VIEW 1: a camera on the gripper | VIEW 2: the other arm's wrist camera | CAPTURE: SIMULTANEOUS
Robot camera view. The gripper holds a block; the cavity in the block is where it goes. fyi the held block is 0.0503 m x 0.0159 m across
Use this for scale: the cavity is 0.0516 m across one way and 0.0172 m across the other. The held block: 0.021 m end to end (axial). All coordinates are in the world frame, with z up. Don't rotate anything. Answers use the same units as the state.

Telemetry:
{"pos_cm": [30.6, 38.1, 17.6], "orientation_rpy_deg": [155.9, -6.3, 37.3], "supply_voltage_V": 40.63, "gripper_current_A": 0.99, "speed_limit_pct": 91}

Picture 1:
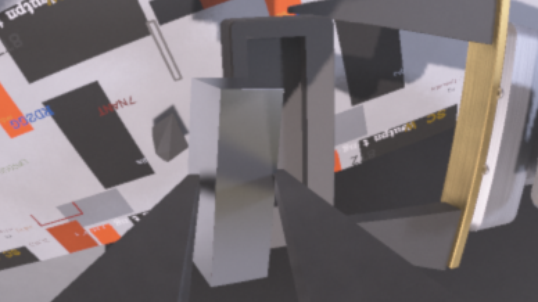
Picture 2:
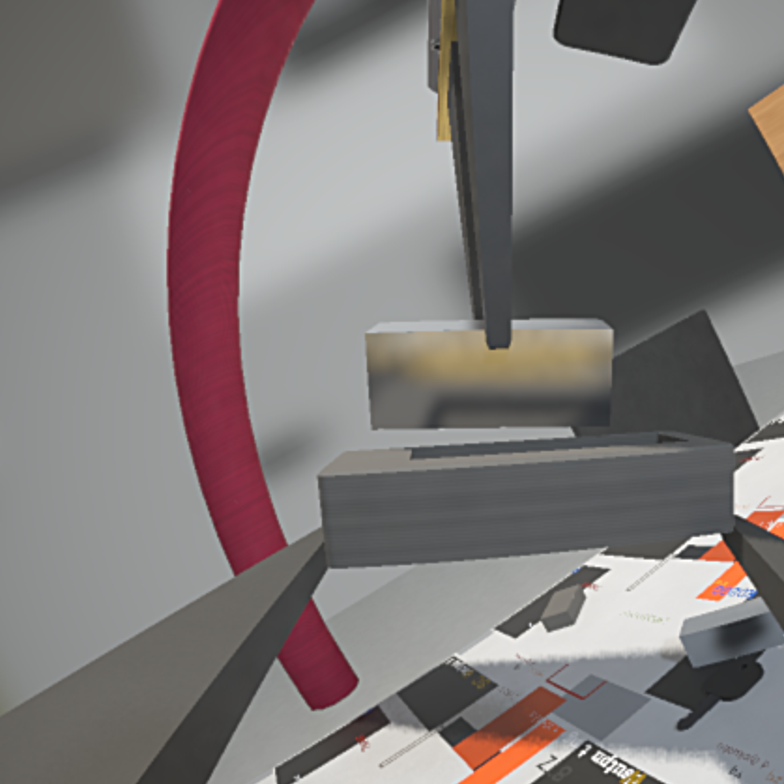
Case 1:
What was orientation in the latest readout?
[155.9, -6.3, 37.3]
